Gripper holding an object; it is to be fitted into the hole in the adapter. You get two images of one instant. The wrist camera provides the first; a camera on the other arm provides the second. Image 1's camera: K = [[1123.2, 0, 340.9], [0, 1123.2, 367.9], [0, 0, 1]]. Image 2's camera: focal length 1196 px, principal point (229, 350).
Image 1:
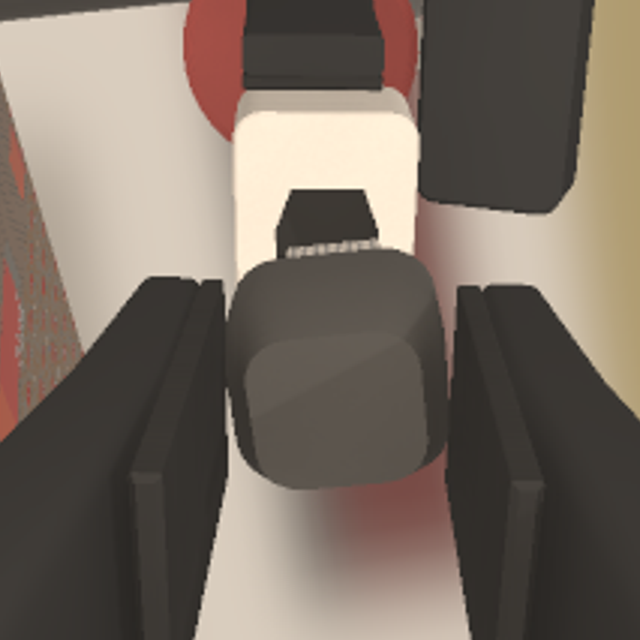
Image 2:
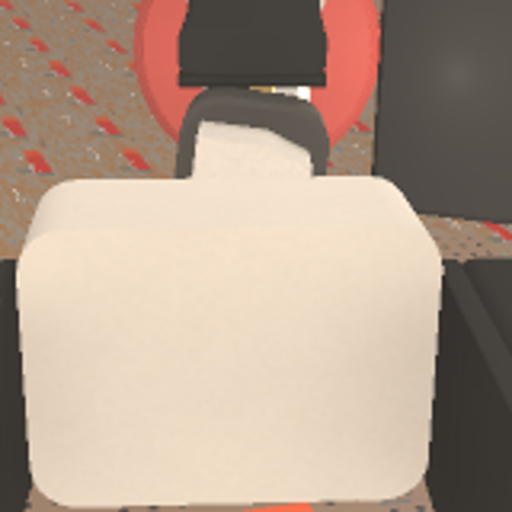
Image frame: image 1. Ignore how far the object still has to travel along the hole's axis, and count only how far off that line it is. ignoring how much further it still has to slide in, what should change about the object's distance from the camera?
make it farther

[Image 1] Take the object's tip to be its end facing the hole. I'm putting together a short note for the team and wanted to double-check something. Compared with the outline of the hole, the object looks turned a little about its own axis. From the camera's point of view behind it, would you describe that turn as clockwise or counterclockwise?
Counterclockwise

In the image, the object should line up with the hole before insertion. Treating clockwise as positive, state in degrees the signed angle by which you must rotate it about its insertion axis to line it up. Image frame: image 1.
+7°

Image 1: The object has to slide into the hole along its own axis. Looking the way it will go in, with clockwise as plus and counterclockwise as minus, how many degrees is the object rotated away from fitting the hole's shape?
-7°

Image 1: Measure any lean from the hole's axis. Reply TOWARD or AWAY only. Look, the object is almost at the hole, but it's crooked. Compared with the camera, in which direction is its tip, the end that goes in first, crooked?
AWAY

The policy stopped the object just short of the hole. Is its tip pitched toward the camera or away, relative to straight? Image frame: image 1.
Its tip is pitched away from the camera.

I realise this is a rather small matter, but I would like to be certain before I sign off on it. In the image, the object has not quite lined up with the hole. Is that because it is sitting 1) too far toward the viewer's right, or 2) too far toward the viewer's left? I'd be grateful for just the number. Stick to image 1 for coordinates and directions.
1

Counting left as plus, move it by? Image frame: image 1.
0.9 mm

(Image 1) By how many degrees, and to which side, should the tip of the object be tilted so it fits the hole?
2° to the left

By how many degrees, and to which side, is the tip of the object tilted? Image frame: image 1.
2° to the right
